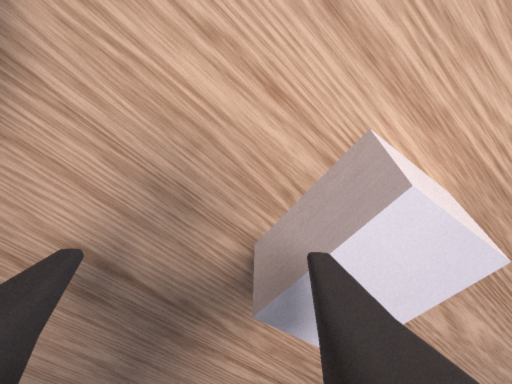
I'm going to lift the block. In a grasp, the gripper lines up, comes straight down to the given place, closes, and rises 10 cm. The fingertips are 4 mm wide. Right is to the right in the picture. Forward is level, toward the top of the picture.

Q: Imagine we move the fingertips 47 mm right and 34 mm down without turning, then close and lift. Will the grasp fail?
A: Yes.

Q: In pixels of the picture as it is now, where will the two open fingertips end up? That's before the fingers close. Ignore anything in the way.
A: (251, 189) and (421, 191)
